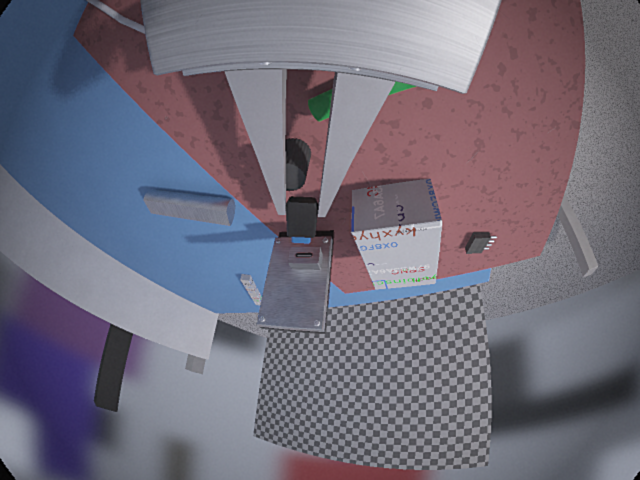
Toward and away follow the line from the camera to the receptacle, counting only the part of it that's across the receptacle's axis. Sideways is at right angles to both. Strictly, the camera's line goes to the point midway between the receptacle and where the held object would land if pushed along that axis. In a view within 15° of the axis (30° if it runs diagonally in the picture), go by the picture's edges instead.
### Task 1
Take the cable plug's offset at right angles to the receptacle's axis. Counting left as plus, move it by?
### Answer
2.6 mm

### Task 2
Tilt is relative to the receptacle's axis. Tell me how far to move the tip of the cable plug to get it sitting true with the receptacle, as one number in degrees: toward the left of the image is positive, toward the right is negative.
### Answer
-14°

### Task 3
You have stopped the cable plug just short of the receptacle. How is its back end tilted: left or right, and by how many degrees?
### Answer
Right, 14°

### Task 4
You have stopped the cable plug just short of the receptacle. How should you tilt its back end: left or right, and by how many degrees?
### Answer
Left, 14°

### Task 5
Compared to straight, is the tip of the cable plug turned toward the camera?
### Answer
No

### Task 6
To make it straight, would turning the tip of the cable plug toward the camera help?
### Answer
Yes

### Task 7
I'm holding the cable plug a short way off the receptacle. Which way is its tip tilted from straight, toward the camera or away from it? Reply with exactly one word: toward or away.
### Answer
away
